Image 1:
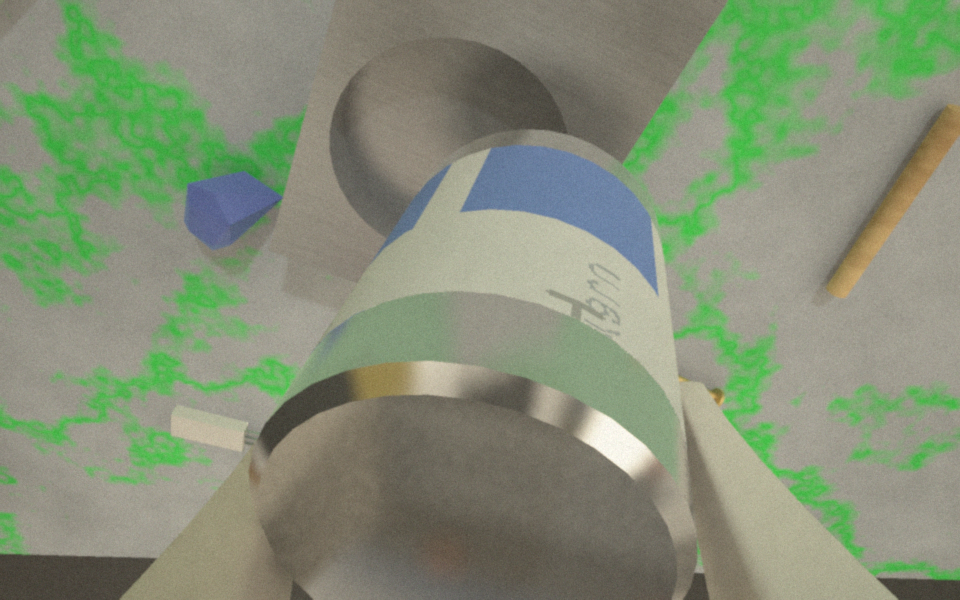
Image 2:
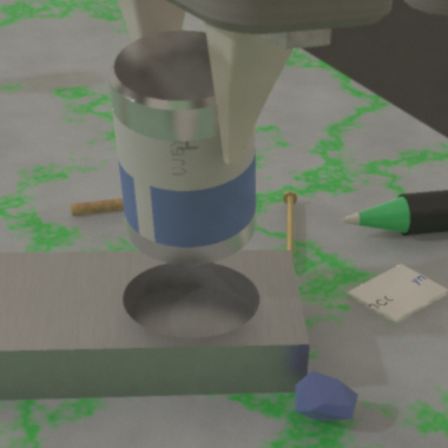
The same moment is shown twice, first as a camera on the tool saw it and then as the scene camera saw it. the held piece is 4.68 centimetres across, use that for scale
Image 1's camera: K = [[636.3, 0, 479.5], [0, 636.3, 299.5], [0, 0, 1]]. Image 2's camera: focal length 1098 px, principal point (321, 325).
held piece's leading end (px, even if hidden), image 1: (531, 248)
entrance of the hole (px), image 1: (448, 161)
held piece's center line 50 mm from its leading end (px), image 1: (486, 437)
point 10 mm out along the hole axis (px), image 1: (443, 185)
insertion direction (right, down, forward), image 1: [0.07, -0.63, 0.77]
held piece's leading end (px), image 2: (191, 226)
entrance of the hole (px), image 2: (191, 297)
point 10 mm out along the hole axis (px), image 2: (191, 274)
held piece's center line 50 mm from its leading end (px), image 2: (184, 109)
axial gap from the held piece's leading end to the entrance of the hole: 17.9 mm
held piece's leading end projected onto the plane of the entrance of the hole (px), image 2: (191, 268)
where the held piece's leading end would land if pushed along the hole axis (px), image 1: (532, 199)
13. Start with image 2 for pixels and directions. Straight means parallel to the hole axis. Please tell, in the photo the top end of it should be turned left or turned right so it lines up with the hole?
right
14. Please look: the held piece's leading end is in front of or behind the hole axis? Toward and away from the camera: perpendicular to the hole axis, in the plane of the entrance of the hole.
behind
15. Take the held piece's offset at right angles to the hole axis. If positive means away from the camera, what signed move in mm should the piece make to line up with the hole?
-19.3 mm
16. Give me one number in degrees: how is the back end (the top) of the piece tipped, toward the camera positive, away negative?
+9°
